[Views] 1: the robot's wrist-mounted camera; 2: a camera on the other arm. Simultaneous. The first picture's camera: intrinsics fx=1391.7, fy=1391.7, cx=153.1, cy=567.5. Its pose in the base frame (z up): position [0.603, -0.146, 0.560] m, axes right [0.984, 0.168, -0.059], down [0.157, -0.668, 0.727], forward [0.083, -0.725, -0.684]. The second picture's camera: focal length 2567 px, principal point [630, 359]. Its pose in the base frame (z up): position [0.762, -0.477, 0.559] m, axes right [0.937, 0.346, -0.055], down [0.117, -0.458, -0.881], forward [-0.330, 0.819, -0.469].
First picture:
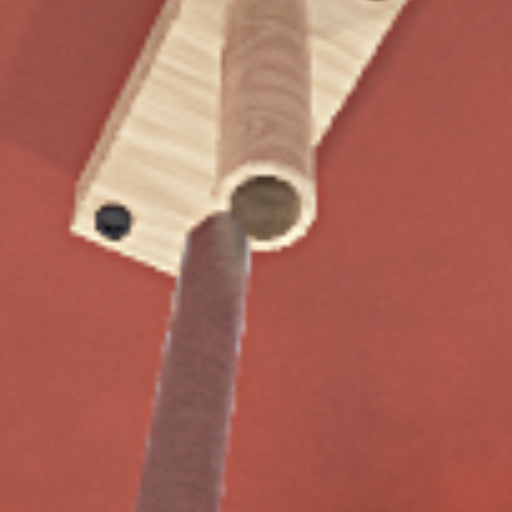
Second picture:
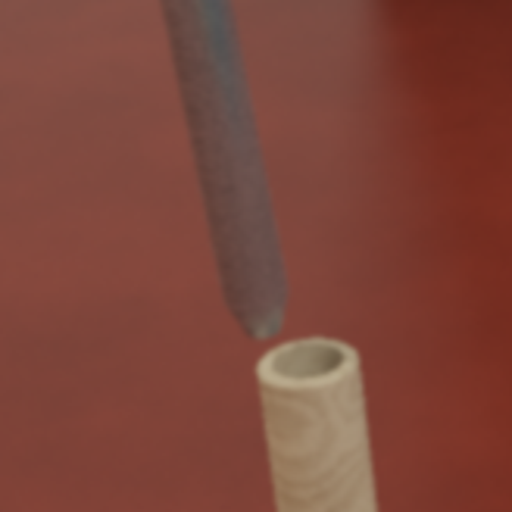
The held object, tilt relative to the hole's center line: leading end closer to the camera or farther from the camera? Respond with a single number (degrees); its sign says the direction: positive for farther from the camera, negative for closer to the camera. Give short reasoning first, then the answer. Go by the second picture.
If it were straight, the held object would be seen about 63° from end-on
It's seen about 65° from end-on
Its back end leans 65 - 63 = 2° farther from the camera, so its leading end points closer to the camera
Answer: -2
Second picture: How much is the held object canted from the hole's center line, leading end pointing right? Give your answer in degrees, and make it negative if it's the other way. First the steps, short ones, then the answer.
Leading end at [263, 330]
30 mm back along its center line: [216, 100]
If it were straight, that would be at [231, 99]
The difference has a component of 15.1 px left
At about 8.76 px/mm, that's 15.1 / 8.76 = 1.7 mm
Its back end leans asin(1.7 / 30) = 3° that way, so its leading end points right
Answer: 3
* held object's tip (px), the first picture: [221, 226]
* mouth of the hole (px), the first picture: [264, 208]
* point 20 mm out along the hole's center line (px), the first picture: [263, 309]
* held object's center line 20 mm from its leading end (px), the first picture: [204, 330]
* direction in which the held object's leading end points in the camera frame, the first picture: [0.12, -0.72, 0.68]
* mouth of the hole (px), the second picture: [307, 361]
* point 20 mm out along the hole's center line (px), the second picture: [288, 211]
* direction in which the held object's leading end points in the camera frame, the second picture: [0.12, 0.88, 0.46]
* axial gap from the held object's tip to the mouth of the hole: 4.0 mm
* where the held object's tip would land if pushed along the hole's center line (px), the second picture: [267, 359]
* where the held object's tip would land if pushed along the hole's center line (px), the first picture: [221, 208]
